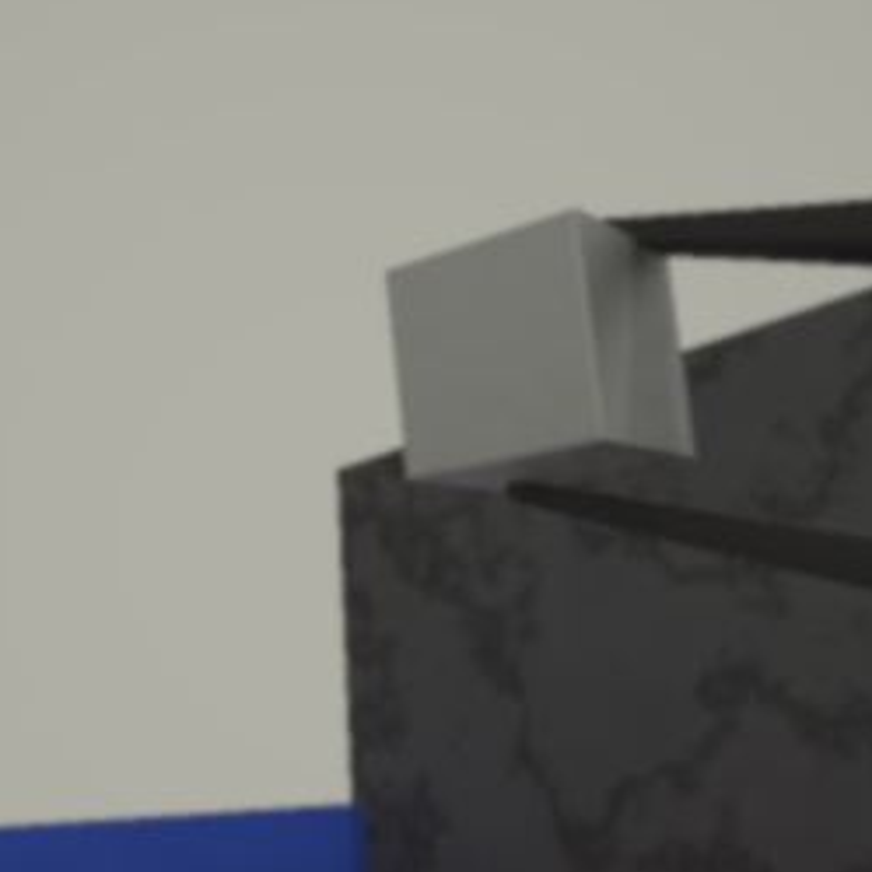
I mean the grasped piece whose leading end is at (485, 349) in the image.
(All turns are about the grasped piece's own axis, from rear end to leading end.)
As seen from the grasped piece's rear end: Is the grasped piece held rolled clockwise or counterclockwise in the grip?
Clockwise

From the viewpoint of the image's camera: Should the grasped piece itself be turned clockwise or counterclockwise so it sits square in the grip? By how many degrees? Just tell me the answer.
Clockwise, 18°

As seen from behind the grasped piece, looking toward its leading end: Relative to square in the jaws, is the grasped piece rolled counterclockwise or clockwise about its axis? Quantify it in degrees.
Clockwise, 18°

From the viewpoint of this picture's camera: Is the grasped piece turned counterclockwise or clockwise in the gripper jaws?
Counterclockwise
